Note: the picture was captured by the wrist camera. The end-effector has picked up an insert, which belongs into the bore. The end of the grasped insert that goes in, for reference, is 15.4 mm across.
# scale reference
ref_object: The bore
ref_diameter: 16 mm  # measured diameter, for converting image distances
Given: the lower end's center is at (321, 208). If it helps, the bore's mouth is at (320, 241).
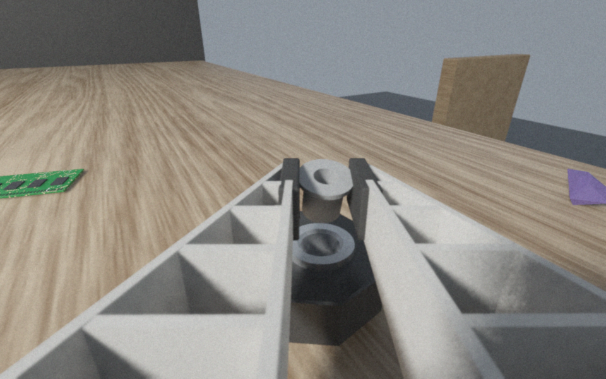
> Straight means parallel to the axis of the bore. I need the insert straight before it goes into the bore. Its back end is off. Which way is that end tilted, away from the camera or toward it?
Toward the camera.

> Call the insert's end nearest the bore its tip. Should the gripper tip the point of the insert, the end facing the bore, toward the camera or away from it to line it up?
Toward the camera

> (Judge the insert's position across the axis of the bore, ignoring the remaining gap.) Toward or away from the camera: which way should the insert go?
Toward the camera

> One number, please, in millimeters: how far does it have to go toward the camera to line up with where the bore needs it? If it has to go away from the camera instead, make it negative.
+4 mm

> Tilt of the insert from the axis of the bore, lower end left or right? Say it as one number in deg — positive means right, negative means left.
-5

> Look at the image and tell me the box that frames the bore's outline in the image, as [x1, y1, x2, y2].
[300, 230, 340, 254]

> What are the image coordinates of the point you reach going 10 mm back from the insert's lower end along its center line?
(323, 190)

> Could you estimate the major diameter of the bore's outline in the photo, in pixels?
39

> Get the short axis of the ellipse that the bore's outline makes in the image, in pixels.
24

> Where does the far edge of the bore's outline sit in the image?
(320, 230)

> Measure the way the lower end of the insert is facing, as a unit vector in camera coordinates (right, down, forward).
[-0.06, 0.75, 0.66]

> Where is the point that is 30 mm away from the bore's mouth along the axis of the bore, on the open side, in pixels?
(322, 173)

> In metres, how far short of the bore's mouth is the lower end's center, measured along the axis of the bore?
0.013 m

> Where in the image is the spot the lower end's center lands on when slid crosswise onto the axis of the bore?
(321, 213)

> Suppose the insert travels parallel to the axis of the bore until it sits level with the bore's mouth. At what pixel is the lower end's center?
(320, 236)
